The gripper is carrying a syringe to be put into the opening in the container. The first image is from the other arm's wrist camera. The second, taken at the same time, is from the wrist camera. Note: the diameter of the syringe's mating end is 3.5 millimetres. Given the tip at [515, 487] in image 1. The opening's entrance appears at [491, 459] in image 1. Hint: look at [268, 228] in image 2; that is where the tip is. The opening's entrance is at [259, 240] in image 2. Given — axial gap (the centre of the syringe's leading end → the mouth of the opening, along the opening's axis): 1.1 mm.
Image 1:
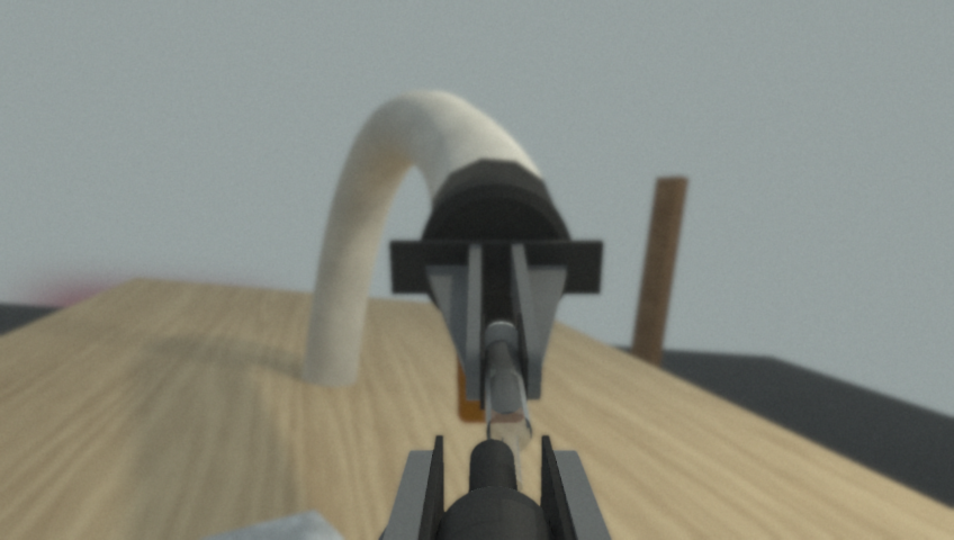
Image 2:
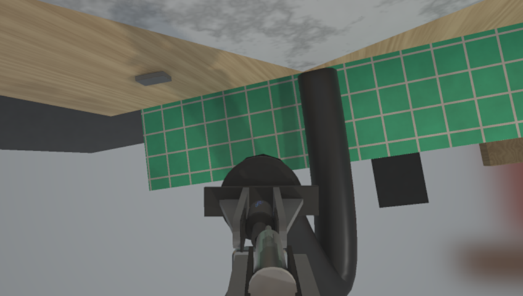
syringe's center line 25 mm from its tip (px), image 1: [508, 427]
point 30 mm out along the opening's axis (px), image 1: [489, 395]
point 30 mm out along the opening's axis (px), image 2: [258, 263]
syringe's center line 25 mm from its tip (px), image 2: [269, 244]
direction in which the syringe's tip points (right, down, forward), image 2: [0.00, 0.00, 1.00]
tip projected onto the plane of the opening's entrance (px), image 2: [268, 227]
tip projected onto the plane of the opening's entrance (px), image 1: [515, 490]

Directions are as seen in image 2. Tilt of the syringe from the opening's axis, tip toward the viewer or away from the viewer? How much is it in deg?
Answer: 0°

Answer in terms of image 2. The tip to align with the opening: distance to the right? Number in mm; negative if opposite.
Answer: -4.2

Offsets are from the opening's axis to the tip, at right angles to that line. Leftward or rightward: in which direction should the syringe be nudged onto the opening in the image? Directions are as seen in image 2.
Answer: Leftward

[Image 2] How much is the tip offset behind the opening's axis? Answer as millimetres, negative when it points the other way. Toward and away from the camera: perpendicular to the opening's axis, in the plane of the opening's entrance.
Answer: -6.0

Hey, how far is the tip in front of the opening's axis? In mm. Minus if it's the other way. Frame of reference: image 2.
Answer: 6.0

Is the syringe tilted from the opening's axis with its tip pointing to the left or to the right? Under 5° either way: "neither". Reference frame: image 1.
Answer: neither
